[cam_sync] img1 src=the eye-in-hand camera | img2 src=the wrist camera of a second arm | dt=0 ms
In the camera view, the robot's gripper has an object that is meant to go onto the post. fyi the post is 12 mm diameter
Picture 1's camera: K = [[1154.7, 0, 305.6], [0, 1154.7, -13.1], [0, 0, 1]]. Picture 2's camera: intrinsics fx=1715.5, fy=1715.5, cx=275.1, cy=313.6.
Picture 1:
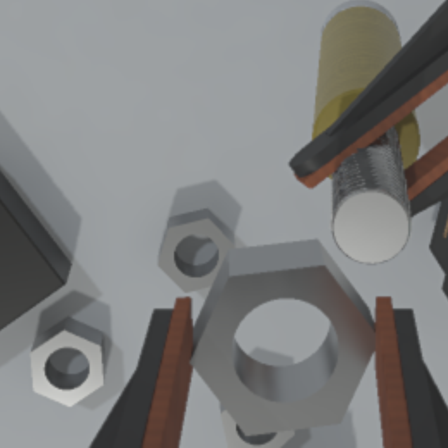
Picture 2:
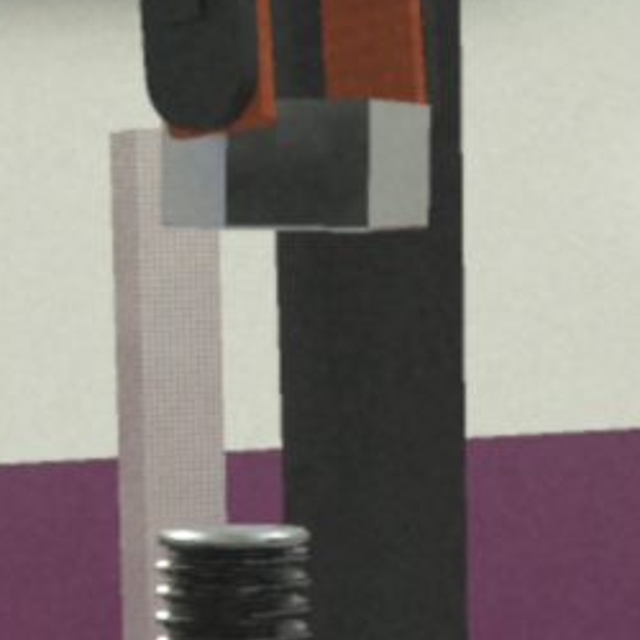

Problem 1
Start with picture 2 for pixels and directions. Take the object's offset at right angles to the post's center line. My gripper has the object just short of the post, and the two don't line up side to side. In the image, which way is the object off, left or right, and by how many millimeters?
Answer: Right, 4.9 mm
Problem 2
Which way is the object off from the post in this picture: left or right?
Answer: right
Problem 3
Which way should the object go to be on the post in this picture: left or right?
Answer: left
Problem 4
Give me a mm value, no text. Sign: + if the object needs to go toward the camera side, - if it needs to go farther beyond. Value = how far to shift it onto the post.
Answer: 10.9
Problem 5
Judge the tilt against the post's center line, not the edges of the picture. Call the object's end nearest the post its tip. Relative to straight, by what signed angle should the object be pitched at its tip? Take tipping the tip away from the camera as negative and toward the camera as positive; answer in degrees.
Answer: +8°
